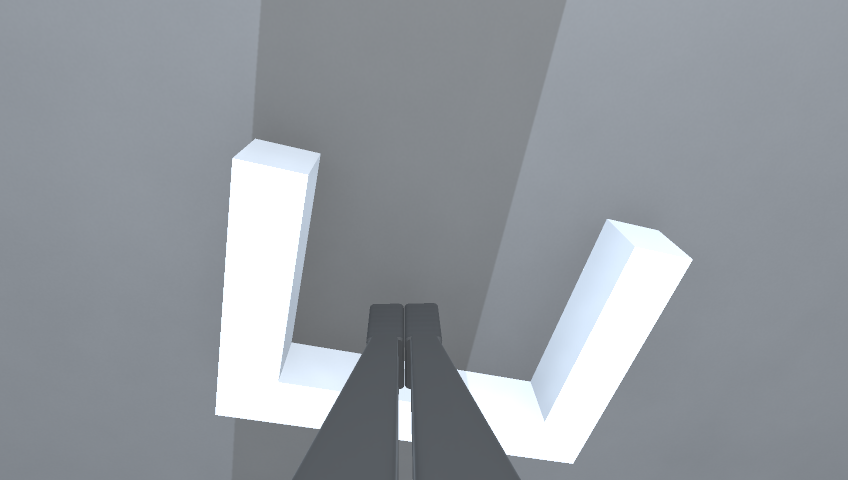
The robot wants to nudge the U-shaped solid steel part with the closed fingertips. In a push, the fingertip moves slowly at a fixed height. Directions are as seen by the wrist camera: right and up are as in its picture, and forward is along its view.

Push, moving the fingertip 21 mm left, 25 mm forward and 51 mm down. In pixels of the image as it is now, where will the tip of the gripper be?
[348, 459]

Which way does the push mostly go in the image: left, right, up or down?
down

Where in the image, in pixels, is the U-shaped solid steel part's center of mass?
[426, 351]

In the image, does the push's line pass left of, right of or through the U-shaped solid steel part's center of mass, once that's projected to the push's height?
Left of it

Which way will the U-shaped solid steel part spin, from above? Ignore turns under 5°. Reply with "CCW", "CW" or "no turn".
CCW

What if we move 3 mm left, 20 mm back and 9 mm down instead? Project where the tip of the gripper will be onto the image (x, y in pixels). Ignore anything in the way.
[390, 379]

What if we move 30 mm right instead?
[506, 328]

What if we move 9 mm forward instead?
[404, 322]

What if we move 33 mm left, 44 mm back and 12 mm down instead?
[227, 431]
